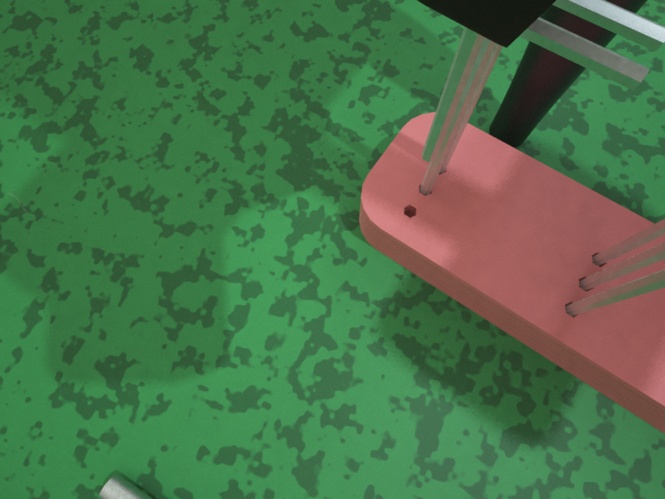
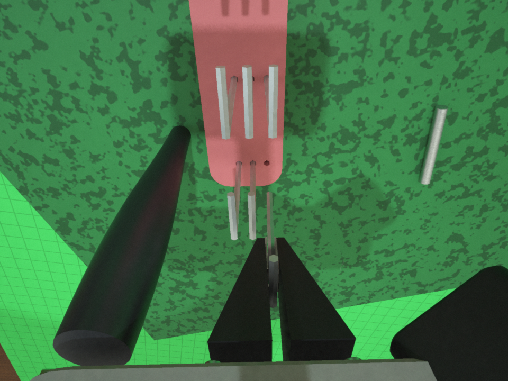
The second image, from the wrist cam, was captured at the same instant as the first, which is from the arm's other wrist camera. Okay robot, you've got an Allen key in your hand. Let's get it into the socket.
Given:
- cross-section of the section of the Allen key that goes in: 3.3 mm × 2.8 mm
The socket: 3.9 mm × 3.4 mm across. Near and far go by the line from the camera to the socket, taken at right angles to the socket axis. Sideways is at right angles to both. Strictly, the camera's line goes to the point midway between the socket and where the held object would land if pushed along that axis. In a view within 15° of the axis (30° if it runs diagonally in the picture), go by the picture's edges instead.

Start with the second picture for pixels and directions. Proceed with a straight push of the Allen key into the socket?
Yes. It's lined up and straight, so slide it straight in.
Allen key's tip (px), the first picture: (428, 156)
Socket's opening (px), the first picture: (410, 211)
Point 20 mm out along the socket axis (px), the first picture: (423, 177)
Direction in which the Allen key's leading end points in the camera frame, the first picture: [0.02, 0.33, 0.94]
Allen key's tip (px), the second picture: (269, 193)
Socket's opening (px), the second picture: (266, 163)
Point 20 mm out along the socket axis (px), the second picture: (268, 182)
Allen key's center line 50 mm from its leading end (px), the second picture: (271, 271)
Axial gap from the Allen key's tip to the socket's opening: 29.3 mm
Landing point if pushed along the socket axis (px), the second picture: (267, 163)
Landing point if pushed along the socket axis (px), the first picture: (408, 211)

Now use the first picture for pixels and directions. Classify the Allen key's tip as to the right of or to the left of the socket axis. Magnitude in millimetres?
Left, 0.4 mm
